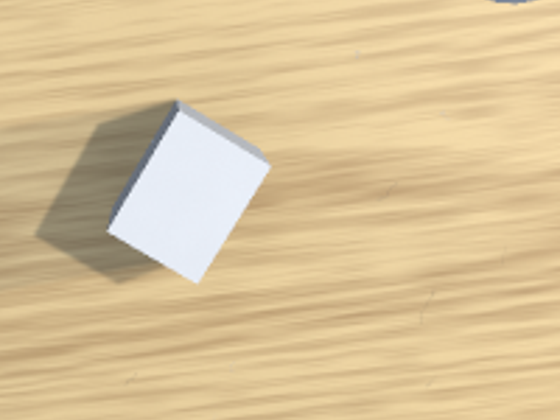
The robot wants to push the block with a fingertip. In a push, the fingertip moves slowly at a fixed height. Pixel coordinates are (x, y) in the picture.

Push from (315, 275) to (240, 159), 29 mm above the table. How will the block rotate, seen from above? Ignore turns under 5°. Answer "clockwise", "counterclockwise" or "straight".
counterclockwise
